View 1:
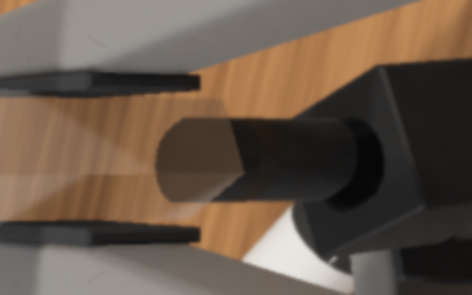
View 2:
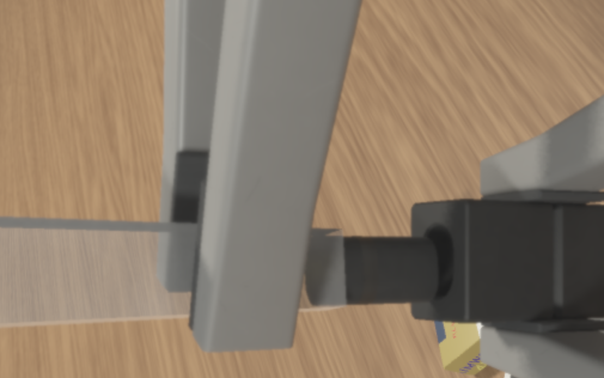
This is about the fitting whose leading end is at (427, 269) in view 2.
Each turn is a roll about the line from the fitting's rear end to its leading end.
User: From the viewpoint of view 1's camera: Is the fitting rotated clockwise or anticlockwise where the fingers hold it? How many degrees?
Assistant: 26° anticlockwise
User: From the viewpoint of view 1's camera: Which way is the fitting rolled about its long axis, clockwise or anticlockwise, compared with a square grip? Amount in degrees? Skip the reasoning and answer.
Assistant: 26° anticlockwise
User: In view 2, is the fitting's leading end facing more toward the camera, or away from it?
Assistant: Away
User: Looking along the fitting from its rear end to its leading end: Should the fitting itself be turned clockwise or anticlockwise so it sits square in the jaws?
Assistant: Clockwise
